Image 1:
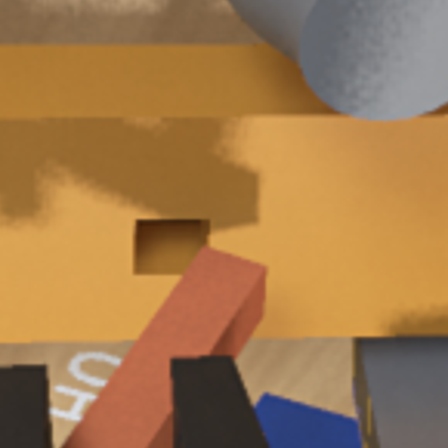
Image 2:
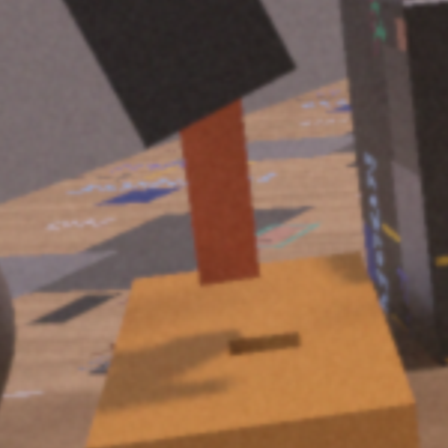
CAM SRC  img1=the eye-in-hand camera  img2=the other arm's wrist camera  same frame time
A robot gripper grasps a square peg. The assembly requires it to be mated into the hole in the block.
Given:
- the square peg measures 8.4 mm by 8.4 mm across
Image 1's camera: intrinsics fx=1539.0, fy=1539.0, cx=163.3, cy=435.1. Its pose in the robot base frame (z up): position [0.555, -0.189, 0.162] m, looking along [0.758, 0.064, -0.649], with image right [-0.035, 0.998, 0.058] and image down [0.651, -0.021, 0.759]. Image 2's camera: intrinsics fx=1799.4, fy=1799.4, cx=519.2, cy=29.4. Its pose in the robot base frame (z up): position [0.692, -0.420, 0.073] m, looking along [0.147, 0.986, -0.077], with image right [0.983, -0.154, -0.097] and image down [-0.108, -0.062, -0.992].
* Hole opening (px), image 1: (171,248)
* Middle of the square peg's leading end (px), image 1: (234,280)
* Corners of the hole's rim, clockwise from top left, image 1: (135,220), (210,219), (206,274), (133,275)
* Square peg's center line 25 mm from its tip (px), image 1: (142,416)
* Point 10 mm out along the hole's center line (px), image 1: (176,302)
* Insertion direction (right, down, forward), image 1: [-0.06, -0.76, 0.65]
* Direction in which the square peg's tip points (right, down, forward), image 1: [0.44, -0.67, 0.59]
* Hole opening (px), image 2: (265,342)
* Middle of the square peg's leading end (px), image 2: (227,262)
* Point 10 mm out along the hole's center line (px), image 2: (257,271)
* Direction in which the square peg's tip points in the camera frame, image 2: [0.00, 0.83, 0.55]
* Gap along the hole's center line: 10 mm
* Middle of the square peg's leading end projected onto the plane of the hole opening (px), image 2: (235,335)
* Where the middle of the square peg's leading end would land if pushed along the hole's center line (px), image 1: (227,224)
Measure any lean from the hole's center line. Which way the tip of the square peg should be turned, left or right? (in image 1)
It should be turned to the left.
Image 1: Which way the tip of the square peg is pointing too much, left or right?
It points too much to the right.
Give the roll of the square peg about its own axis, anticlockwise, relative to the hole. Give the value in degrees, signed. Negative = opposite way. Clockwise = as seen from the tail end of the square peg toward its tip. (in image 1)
2.5
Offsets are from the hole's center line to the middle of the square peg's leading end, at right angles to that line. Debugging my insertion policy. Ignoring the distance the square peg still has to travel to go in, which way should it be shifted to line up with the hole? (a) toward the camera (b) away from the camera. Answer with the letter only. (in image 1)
b
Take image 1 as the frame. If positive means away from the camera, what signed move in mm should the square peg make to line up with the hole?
+3 mm
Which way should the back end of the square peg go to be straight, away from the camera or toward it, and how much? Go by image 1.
Away from the camera, 3.8 degrees.
